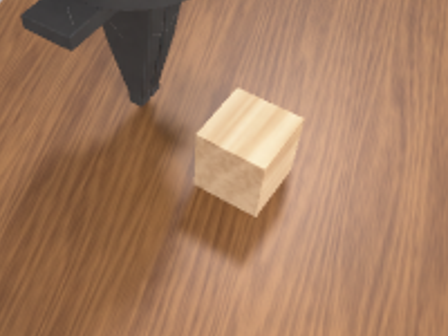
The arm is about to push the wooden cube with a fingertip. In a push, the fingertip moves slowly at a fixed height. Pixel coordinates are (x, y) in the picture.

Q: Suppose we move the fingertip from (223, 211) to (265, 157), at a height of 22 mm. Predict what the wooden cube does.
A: It slides, and turns counterclockwise by about 30° (seen from above).
